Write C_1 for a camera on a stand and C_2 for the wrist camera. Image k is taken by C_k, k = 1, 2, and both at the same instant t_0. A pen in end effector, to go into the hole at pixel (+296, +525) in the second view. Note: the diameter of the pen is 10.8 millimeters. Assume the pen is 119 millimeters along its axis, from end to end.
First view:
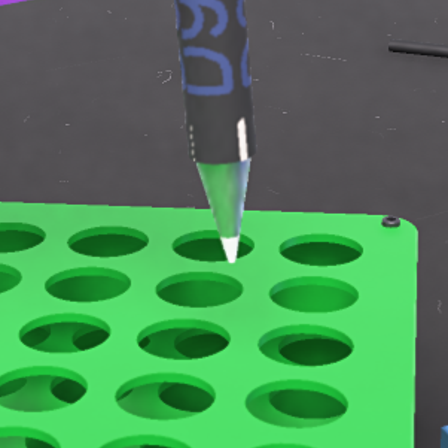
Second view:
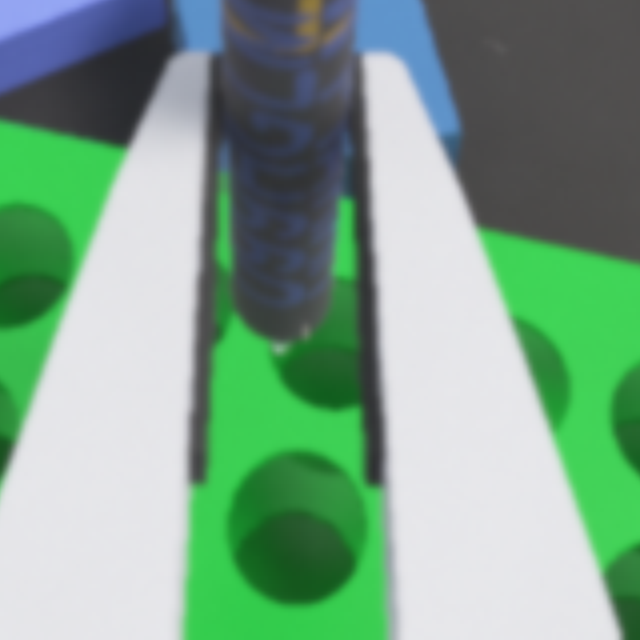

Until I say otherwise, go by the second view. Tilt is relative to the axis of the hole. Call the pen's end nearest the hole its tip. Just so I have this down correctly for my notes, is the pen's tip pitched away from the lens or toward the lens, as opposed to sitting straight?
Away
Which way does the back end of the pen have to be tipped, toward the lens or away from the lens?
Away from the lens
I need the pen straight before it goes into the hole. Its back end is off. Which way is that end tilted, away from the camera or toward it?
Toward the camera.
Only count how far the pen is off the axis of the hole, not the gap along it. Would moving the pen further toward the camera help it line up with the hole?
Yes
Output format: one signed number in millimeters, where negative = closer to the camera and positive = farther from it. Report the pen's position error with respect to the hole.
11.5
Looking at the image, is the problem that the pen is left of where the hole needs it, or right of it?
It's left of it.
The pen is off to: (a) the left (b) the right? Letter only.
a
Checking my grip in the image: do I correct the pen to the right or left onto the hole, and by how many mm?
Right, 2.6 mm
